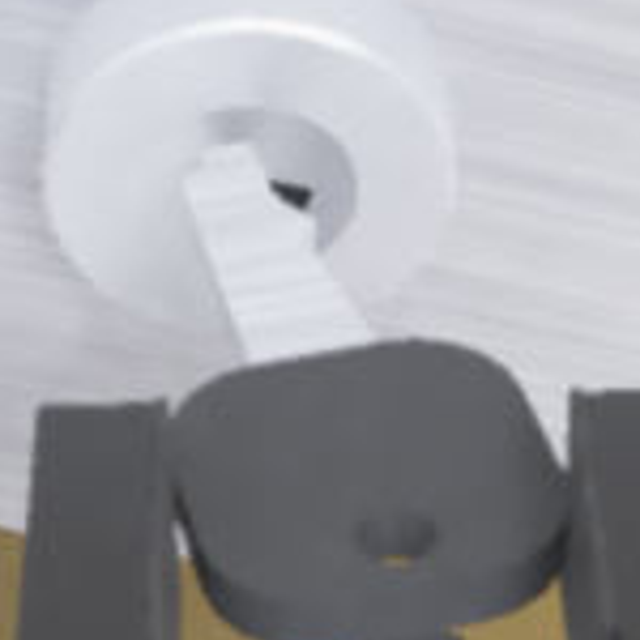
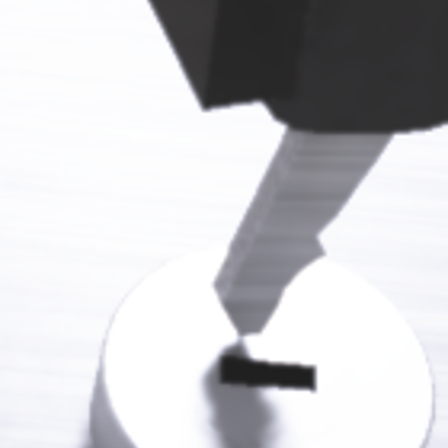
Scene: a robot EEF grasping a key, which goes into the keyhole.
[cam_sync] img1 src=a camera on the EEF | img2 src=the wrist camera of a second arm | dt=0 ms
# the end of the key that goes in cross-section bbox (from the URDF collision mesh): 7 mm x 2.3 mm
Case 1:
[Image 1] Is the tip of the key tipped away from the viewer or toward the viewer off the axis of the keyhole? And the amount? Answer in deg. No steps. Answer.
6.3° away
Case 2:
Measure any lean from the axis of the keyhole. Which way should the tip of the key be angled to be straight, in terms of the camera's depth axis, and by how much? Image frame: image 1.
Toward the camera, 6.3°
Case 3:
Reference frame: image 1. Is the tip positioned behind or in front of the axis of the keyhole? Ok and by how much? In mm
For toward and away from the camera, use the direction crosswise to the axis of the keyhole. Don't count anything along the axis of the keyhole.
3.6 mm in front
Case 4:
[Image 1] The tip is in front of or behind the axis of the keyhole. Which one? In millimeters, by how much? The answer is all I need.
3.6 mm in front
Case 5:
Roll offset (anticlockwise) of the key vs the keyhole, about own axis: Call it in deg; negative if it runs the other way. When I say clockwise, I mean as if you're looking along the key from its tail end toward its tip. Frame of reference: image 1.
18.3
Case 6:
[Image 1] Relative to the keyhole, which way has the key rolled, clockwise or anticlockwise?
anticlockwise
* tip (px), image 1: (230, 162)
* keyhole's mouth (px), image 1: (249, 191)
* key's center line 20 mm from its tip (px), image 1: (317, 371)
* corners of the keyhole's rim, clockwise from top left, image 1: (195, 162), (314, 188), (301, 220), (183, 194)
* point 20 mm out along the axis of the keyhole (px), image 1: (251, 435)
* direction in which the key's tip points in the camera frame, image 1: [-0.24, -0.65, 0.72]
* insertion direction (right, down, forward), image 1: [-0.02, -0.74, 0.67]
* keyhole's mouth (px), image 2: (268, 374)
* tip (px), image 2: (244, 323)
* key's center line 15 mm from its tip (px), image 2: (319, 176)
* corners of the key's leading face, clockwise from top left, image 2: (225, 312), (251, 311), (262, 335), (236, 335)
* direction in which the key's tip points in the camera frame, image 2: [-0.23, 0.69, 0.69]
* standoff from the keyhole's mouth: 1.6 mm
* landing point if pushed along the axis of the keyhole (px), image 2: (240, 336)
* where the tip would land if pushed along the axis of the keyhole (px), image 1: (230, 144)
